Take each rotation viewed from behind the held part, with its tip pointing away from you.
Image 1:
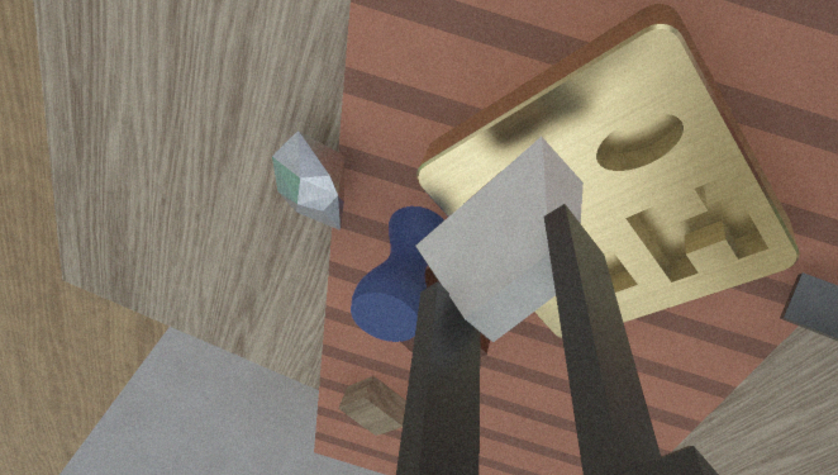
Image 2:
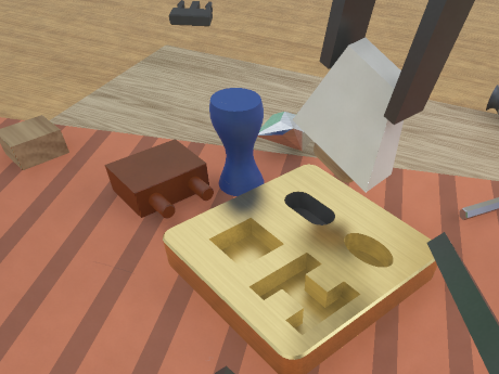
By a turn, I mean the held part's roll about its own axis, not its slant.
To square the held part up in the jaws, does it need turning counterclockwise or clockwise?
Clockwise
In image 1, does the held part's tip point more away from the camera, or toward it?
Away
